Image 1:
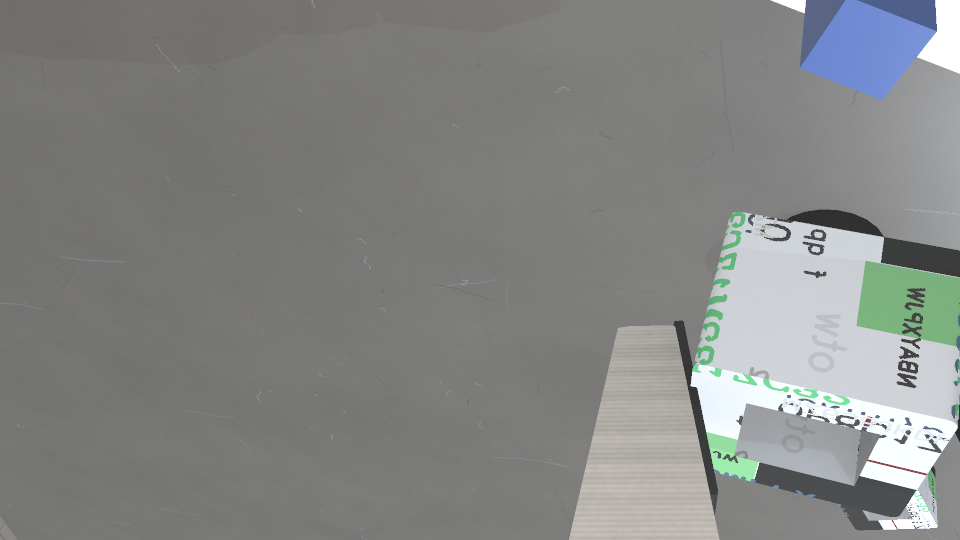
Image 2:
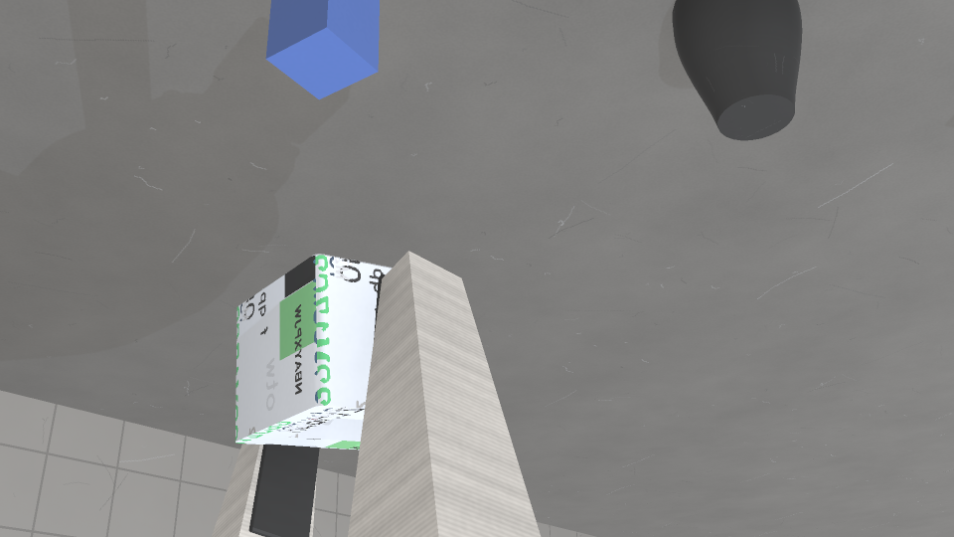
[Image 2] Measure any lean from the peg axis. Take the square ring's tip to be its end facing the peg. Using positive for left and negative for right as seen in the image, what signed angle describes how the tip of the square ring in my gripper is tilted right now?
4°

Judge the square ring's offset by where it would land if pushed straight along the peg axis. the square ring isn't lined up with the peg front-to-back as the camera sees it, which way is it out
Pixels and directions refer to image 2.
back, away from the camera

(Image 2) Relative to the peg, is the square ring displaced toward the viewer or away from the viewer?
Away from the viewer

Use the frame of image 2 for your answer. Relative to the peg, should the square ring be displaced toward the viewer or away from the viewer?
Toward the viewer

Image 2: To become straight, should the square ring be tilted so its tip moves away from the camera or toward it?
It should be tilted so its tip moves away from the camera.

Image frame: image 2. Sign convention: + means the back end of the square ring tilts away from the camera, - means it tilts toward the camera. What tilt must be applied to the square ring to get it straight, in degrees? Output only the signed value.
-7

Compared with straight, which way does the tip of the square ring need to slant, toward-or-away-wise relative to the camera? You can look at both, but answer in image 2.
Away from the camera

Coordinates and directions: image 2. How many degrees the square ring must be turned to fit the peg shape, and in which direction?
19° clockwise

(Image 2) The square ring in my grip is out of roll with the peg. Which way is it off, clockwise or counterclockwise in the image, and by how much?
Counterclockwise, by 19°.

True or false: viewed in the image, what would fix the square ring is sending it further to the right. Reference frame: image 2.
False
